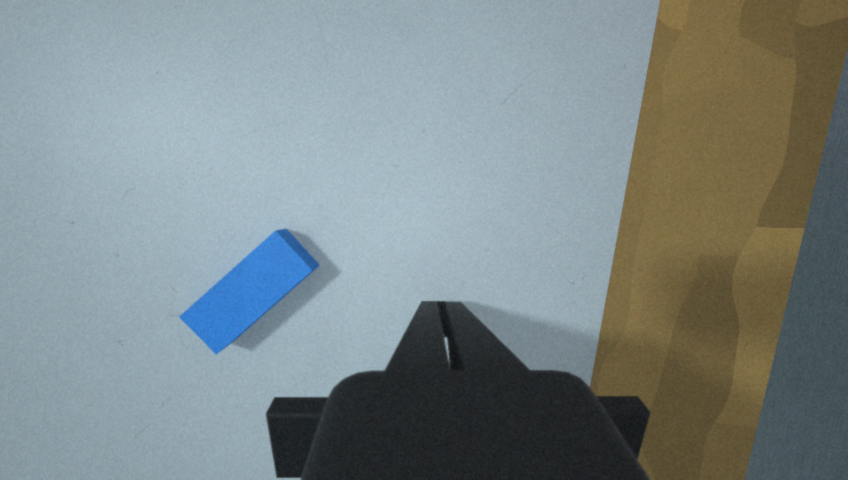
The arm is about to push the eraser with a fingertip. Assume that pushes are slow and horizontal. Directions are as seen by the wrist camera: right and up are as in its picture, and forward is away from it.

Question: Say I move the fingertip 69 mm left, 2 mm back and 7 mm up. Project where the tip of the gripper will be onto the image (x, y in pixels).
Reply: (272, 289)

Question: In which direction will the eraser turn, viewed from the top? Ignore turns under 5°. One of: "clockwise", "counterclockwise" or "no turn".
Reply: counterclockwise

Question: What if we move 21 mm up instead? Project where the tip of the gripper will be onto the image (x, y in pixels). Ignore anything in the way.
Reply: (440, 255)

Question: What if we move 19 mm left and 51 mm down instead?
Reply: (393, 428)
